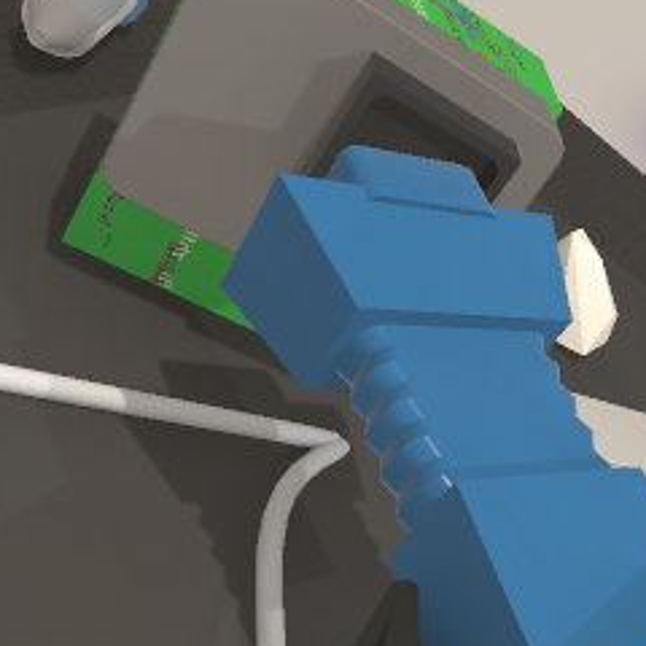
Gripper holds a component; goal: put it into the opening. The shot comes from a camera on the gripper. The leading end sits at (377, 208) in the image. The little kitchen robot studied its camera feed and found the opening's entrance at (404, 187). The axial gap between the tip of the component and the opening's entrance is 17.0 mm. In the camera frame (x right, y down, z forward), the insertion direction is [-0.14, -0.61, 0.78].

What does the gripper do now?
Swing the component's rear end 17.6° left and 22.4° to the near side, pivoting on its leading end. Twist it 7.1° clockwise, as seen from its rear end. Shift the component 5.4 mm right and 3.7 mm to the far side. Then slide it straight in.
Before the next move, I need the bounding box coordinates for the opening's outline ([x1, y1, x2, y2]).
[304, 88, 504, 273]
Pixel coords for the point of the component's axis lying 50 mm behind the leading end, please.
(479, 426)
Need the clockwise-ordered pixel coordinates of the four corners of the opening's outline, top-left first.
(378, 88), (504, 166), (427, 273), (304, 207)
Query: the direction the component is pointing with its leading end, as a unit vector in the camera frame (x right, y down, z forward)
[-0.41, -0.81, 0.42]
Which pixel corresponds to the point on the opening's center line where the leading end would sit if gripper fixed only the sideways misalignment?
(407, 226)
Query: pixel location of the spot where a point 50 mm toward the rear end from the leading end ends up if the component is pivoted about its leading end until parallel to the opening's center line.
(382, 360)
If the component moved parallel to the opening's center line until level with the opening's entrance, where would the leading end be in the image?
(376, 170)
